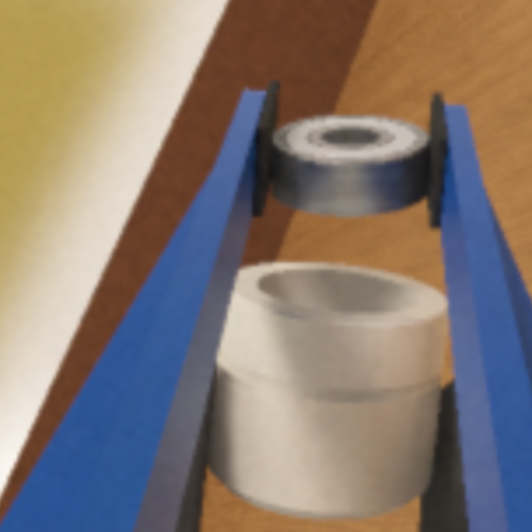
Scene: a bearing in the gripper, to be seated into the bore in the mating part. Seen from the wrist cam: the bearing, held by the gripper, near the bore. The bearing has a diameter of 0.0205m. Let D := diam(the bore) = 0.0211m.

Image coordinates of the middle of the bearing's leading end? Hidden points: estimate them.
[350, 188]
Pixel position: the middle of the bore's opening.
[337, 289]
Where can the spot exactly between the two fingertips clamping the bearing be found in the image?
[353, 128]
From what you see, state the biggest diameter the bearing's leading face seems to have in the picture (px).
159 px
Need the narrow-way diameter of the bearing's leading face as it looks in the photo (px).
53 px
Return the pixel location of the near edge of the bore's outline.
[335, 311]
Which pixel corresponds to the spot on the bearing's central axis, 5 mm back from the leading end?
[350, 150]
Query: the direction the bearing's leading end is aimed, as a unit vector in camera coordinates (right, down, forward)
[-0.01, 0.98, 0.18]
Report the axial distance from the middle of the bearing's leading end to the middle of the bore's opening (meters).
0.0132 m
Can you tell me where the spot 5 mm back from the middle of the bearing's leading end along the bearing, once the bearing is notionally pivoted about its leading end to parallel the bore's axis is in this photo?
[354, 149]
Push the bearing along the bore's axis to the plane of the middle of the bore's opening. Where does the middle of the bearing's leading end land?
[339, 290]
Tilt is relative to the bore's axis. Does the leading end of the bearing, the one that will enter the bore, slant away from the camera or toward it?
away
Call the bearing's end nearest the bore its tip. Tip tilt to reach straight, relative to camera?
10° toward the camera.
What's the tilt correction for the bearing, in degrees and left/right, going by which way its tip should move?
6° left
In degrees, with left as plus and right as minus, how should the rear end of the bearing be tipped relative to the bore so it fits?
-6°
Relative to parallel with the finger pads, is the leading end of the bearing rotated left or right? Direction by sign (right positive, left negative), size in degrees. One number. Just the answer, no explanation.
4
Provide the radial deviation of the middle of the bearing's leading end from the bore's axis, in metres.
0.0002 m
